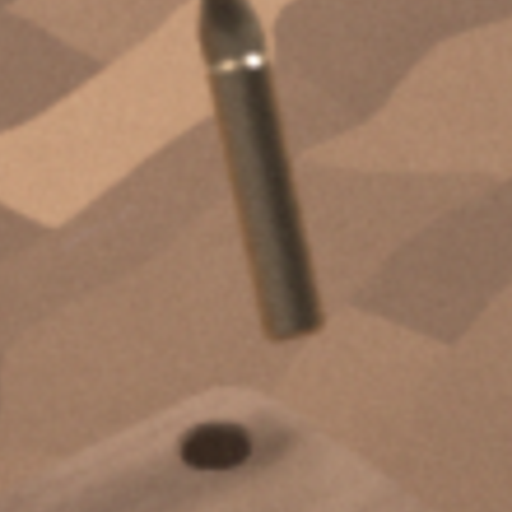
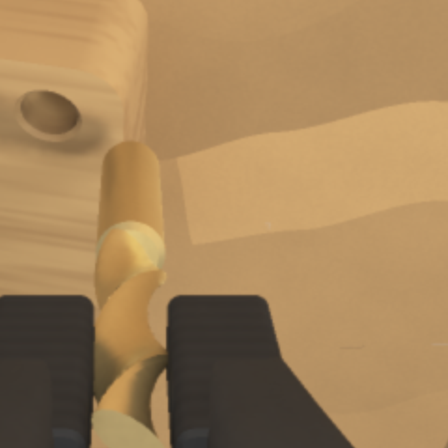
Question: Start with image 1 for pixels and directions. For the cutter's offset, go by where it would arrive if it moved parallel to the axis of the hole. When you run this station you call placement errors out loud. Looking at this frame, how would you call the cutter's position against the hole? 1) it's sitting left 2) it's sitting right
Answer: 2

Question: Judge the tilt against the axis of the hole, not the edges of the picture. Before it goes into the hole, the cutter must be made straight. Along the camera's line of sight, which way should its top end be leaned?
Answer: Toward the camera

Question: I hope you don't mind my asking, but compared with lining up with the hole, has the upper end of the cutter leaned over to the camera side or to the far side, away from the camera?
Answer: Far side

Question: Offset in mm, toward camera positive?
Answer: -10 mm

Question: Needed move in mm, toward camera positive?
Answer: 10 mm

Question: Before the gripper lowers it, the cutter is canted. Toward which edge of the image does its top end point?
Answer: Left
